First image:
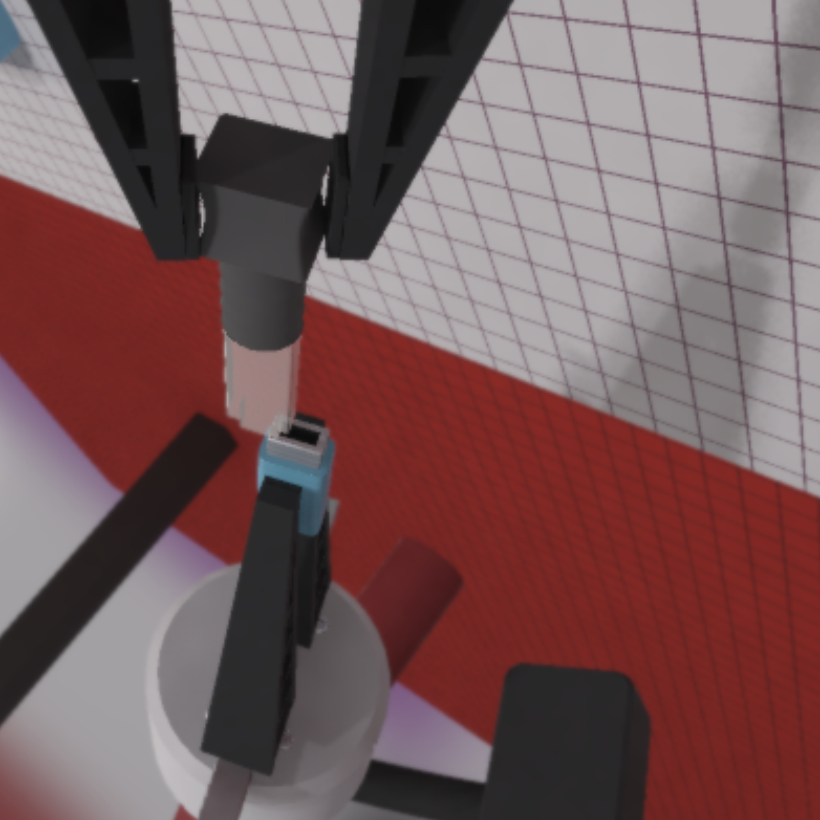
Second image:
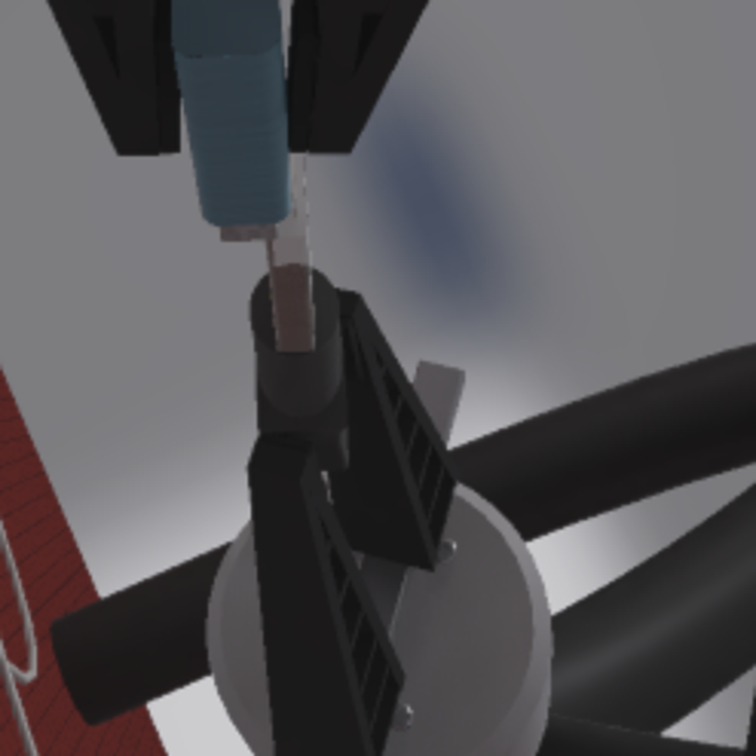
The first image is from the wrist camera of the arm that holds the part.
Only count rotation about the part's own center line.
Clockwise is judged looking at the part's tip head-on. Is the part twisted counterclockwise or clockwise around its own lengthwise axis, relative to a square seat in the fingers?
counterclockwise

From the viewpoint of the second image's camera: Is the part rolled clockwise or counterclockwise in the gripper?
counterclockwise

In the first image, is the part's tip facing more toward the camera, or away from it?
away

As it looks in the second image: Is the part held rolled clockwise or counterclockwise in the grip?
counterclockwise
